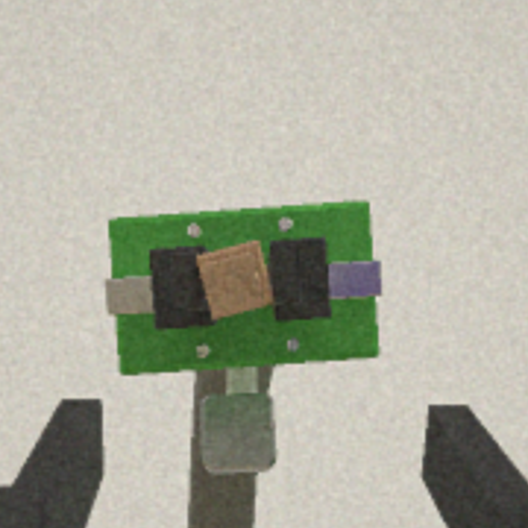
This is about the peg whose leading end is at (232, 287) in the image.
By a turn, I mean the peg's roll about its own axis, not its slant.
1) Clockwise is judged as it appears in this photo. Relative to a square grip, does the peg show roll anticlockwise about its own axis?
yes
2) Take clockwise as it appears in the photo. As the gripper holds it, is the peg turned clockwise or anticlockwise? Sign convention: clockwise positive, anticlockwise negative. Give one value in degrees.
-11
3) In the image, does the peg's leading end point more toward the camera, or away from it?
toward
